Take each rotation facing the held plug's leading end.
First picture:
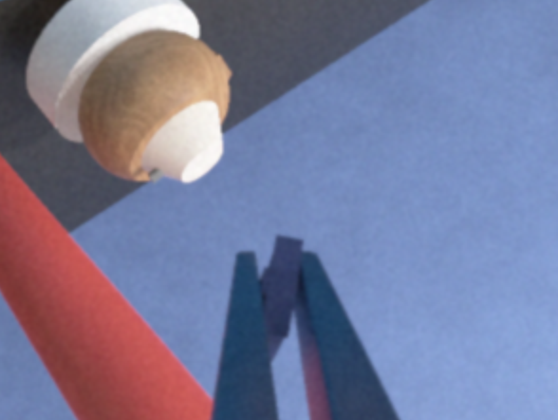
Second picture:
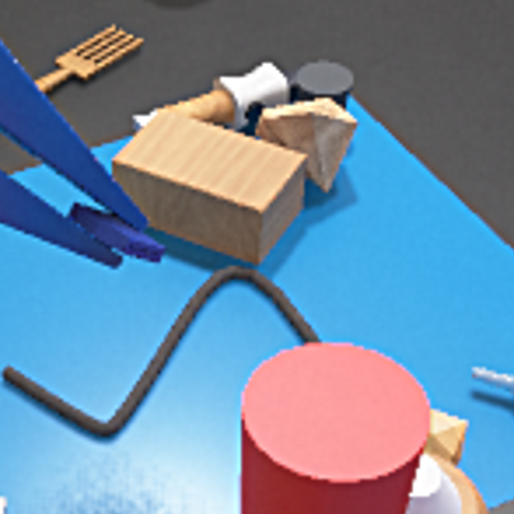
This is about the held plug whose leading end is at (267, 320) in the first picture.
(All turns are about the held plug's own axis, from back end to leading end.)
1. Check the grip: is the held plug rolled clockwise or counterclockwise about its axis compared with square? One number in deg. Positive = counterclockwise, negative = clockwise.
12
